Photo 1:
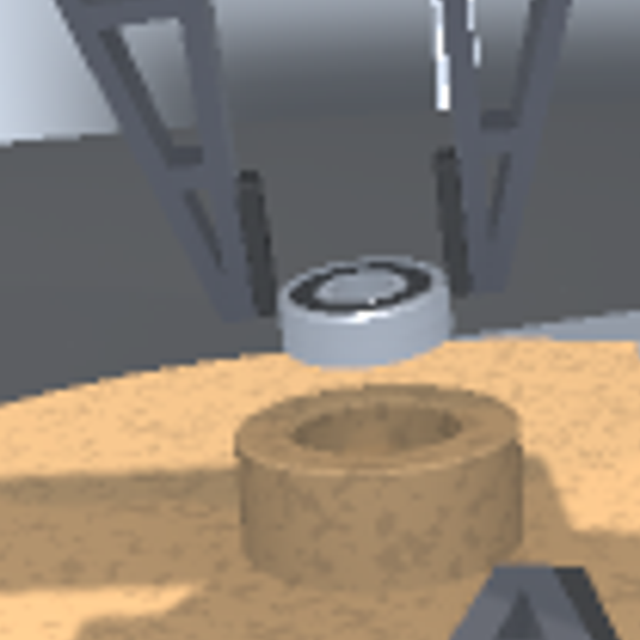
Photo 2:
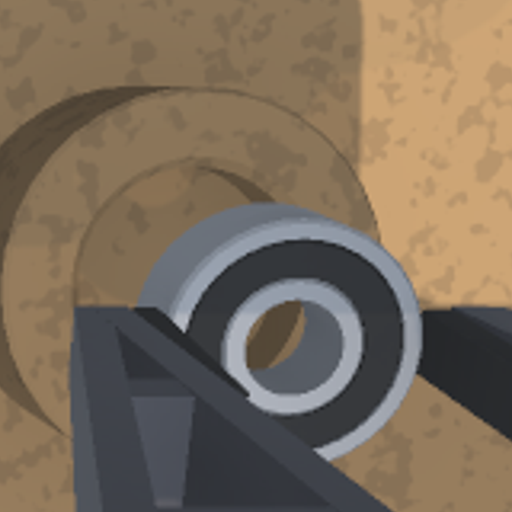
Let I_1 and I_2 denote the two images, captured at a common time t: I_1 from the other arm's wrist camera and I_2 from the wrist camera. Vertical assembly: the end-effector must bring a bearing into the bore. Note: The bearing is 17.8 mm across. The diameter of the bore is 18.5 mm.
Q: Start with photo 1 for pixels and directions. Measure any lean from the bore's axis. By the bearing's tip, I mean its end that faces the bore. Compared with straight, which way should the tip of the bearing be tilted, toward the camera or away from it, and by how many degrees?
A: Toward the camera, 7°
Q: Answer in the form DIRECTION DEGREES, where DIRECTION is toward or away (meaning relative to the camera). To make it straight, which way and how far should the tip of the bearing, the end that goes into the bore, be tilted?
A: toward 7
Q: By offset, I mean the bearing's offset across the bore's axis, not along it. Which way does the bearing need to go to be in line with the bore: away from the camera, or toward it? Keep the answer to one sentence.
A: It needs to go away from the camera.
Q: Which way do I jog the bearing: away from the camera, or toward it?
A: away
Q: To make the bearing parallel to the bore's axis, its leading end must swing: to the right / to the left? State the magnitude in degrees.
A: 3° left
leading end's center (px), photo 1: x=367, y=335
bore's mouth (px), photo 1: x=377, y=423
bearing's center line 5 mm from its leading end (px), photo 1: x=362, y=291
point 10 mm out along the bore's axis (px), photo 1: x=371, y=334
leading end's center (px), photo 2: x=257, y=324
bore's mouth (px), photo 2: x=197, y=285
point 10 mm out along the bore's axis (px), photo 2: x=261, y=304
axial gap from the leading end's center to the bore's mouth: 10.3 mm
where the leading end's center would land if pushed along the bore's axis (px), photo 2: x=191, y=303
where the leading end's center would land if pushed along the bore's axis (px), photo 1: x=373, y=427
